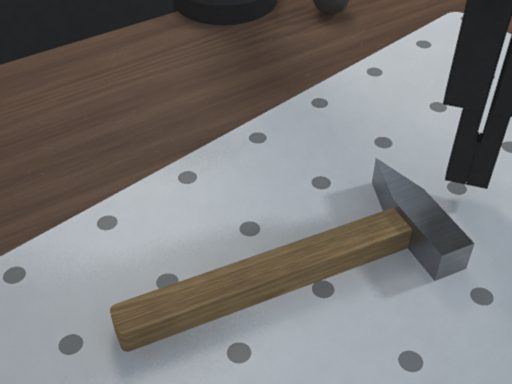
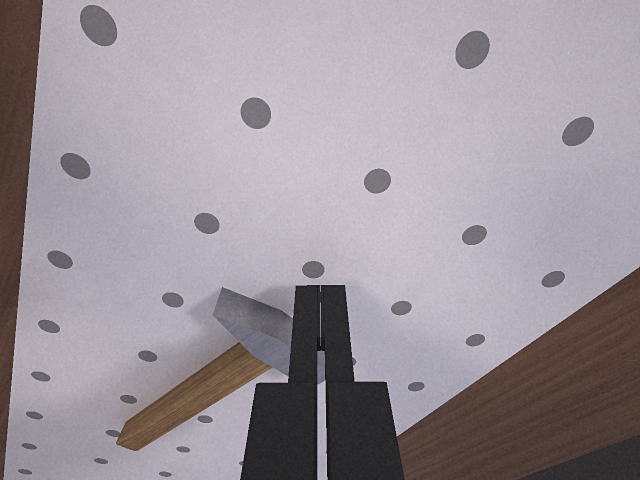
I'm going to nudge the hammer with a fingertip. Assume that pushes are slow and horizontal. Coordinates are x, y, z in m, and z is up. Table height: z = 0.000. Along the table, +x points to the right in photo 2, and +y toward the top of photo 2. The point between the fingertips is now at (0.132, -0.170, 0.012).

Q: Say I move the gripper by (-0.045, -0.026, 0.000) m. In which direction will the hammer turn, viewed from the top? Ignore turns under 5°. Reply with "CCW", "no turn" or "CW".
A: CCW
